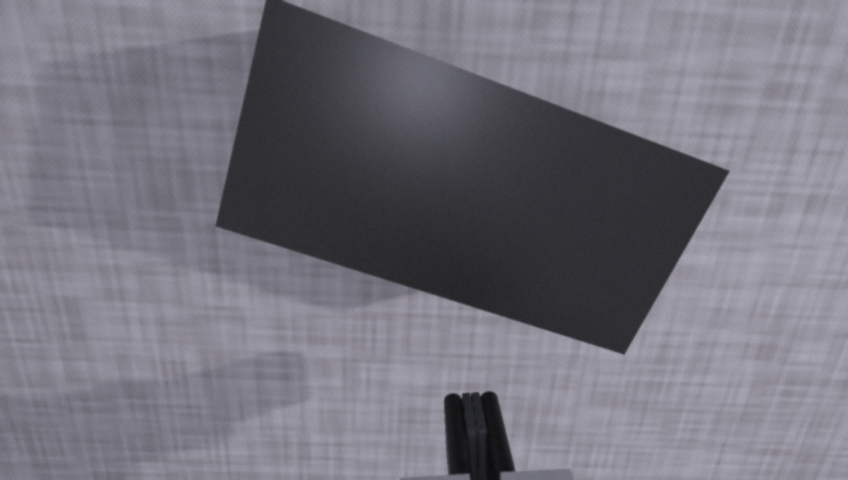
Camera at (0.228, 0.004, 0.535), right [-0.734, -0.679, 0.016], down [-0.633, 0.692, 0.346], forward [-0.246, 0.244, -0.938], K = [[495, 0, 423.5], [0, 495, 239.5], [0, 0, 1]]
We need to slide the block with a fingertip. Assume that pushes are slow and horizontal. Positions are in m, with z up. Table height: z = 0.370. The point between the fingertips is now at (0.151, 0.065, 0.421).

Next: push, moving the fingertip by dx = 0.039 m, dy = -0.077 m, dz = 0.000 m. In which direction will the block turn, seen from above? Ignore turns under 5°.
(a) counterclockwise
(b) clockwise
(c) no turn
a

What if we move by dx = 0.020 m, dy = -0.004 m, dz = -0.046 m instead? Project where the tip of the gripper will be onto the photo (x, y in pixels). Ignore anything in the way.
(425, 297)

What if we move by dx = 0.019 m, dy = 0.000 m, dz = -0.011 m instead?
(422, 362)

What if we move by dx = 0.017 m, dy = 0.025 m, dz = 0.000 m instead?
(368, 441)

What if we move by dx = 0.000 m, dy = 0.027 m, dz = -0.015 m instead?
(408, 440)

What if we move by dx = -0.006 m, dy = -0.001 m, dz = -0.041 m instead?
(473, 351)

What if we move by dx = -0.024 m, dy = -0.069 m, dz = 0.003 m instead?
(726, 319)
